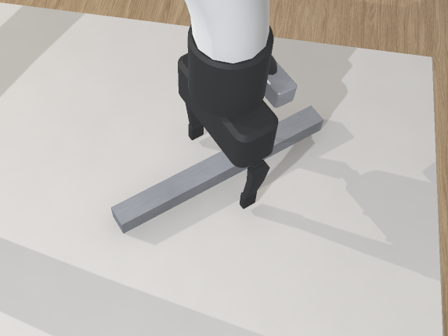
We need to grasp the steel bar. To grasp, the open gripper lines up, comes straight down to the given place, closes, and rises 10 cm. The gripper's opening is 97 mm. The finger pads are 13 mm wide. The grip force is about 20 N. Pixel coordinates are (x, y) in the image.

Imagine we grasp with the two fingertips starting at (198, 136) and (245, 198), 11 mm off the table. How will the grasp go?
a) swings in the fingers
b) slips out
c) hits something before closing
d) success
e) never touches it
d
